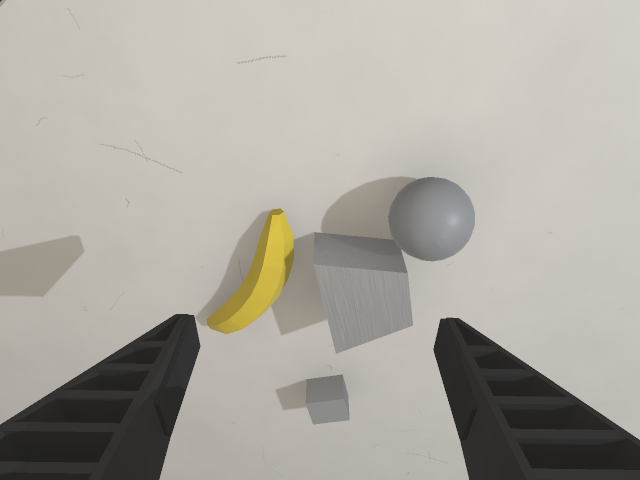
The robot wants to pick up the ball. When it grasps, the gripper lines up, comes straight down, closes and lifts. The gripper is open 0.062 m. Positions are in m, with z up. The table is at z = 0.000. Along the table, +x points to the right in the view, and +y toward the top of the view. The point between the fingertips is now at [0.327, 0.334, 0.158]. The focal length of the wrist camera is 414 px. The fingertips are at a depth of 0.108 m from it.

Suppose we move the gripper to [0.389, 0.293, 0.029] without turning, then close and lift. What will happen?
It's held firmly, and lifts cleanly.
